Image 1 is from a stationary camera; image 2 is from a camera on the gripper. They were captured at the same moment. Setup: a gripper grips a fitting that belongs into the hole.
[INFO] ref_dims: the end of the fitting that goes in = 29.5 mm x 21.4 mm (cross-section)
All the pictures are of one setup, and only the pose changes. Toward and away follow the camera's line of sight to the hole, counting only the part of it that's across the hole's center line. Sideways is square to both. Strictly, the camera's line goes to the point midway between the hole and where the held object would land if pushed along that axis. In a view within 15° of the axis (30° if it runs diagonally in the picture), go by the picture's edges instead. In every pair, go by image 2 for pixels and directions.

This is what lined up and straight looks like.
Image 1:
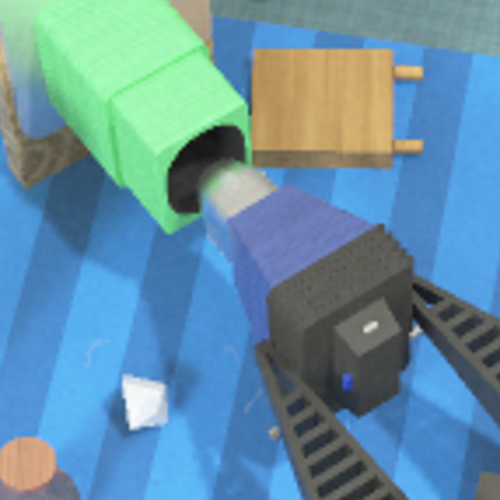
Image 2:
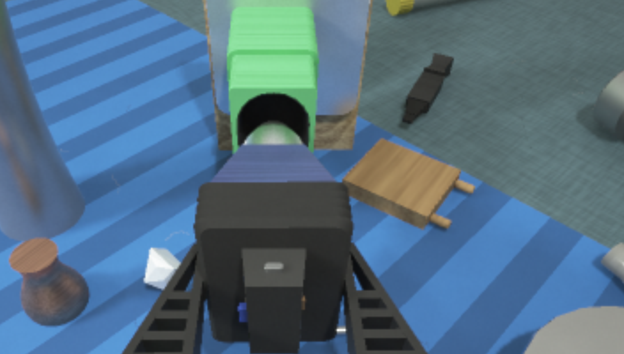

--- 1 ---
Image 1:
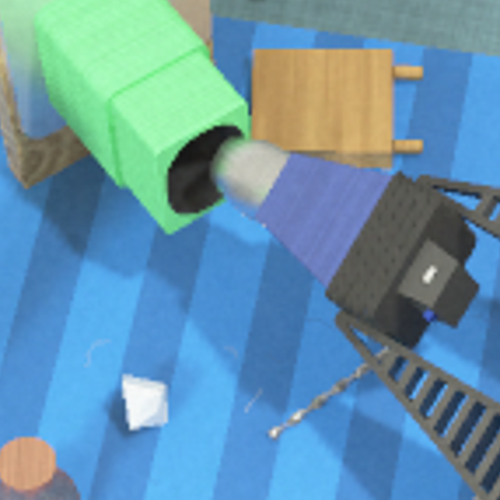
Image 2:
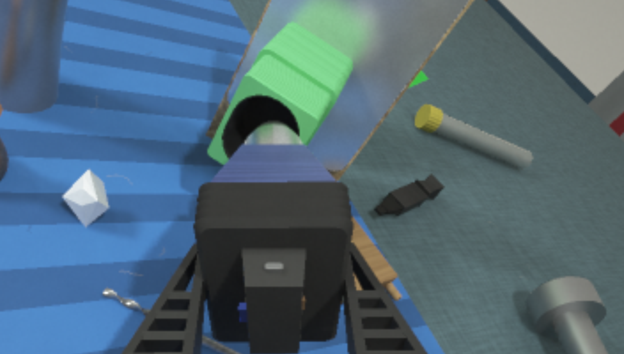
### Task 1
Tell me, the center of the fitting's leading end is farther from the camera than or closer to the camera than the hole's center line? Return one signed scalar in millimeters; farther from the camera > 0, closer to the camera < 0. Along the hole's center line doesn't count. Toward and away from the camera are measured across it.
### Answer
-3.7
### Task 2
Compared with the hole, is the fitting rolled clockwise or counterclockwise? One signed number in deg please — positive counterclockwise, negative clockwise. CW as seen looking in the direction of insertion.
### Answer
26
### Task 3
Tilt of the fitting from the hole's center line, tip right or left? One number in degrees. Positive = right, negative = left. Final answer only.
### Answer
-20
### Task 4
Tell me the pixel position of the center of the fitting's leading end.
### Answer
(273, 142)

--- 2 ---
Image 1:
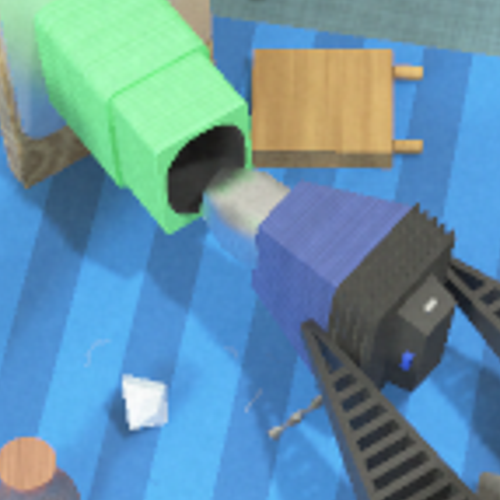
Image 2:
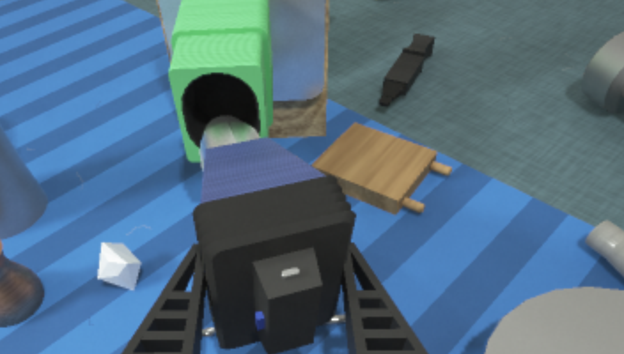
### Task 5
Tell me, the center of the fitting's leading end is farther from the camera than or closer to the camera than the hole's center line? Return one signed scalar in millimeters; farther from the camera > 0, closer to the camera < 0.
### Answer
5.2
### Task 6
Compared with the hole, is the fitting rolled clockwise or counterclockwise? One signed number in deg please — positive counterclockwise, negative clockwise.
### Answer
-3
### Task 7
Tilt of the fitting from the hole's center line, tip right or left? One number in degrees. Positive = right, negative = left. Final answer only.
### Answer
-17
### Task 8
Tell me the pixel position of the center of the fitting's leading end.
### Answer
(223, 137)

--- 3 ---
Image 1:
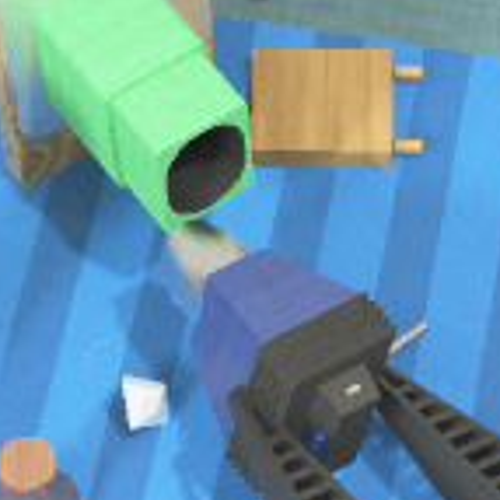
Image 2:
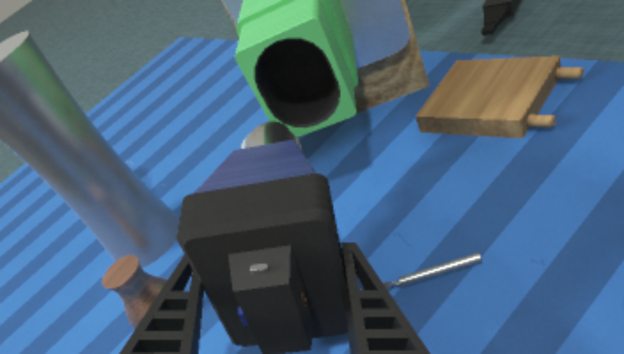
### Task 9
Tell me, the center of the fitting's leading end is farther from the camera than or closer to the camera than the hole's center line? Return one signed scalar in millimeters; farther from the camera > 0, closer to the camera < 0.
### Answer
19.3
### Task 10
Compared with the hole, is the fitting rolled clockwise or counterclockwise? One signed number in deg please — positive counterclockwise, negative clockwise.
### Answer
-14
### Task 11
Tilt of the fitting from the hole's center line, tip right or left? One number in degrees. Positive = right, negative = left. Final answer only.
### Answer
-4
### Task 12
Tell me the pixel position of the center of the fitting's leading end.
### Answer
(273, 142)

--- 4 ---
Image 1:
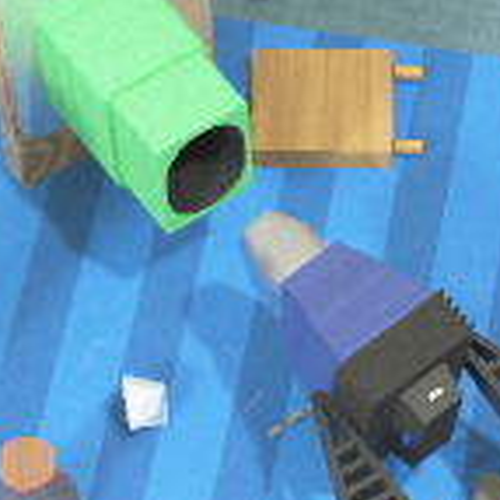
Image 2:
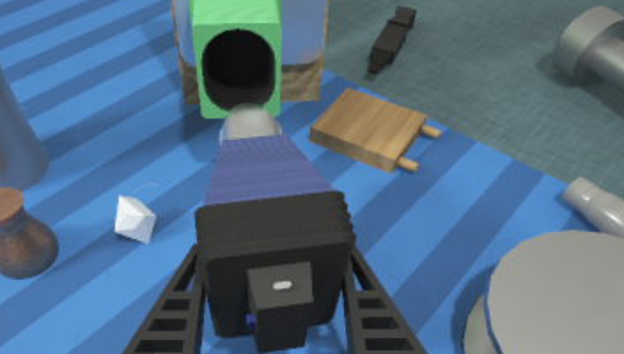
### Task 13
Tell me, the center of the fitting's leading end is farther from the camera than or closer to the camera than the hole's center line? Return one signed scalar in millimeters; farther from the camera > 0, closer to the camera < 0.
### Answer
5.4
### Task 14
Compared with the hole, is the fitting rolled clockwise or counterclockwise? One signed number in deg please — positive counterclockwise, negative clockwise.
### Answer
1
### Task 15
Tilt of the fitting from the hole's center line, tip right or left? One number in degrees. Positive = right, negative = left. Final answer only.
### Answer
-5
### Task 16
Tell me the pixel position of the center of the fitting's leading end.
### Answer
(247, 122)

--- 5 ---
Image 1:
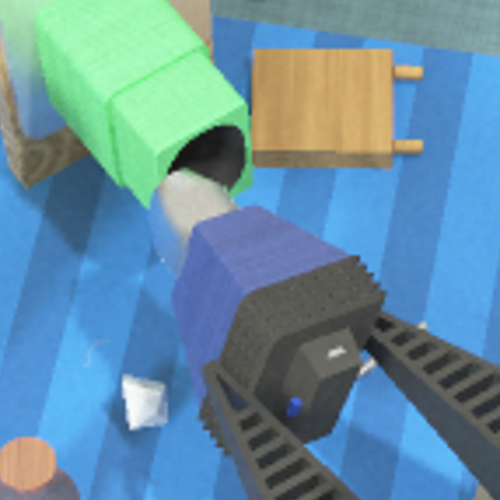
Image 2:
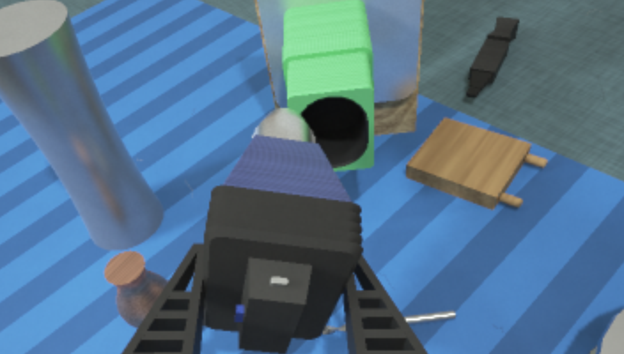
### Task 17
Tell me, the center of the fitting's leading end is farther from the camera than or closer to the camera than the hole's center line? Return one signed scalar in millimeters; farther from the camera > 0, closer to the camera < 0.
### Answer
-11.6
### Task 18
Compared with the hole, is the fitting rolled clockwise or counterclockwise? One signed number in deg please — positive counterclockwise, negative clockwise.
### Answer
-17
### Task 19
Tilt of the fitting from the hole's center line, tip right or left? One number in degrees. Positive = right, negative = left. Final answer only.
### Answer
2
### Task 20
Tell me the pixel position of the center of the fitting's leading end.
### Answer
(283, 128)
